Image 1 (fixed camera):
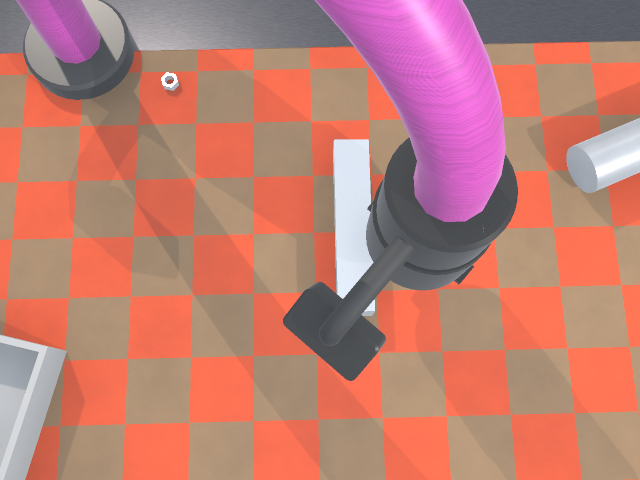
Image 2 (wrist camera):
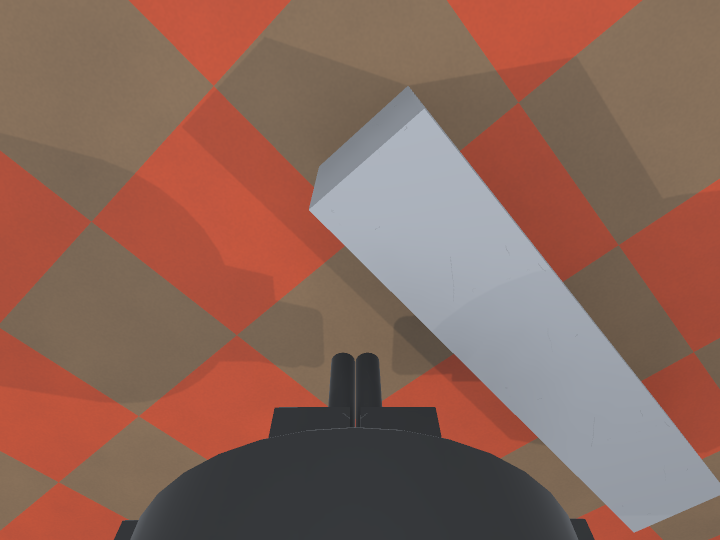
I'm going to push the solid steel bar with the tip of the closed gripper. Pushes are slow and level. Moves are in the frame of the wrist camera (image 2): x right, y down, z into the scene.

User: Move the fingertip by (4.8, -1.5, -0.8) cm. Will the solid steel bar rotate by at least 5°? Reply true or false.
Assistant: true
